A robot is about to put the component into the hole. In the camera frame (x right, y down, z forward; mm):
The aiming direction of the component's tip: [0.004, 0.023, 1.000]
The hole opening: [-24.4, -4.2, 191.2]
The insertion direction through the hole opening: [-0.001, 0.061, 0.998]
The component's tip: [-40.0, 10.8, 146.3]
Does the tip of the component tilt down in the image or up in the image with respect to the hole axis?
up
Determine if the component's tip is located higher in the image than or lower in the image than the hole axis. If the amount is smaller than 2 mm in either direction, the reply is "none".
lower
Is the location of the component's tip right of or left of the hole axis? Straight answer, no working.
left
